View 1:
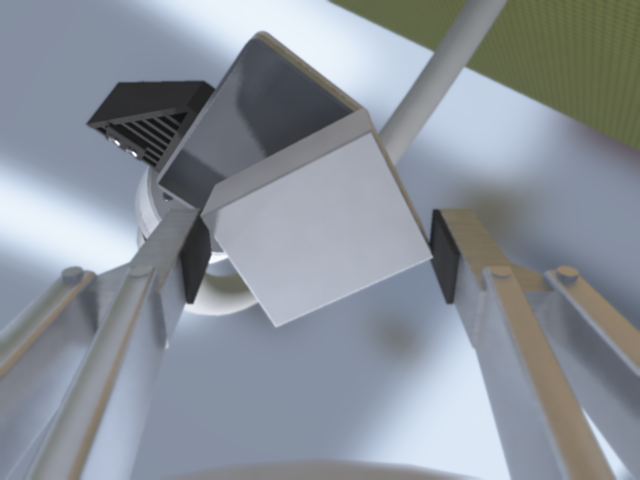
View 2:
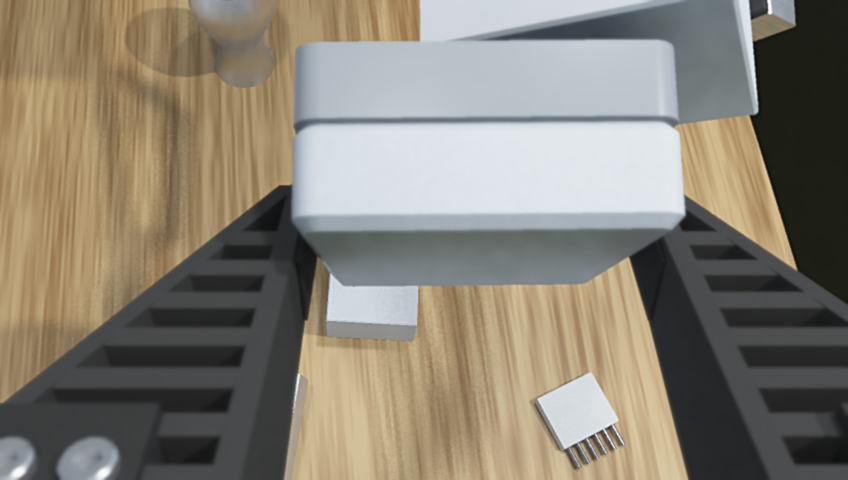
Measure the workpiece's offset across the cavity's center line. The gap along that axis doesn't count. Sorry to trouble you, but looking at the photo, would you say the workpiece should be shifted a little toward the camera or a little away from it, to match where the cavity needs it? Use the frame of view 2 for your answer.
toward
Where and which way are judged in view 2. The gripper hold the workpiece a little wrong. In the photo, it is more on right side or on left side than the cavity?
Right side
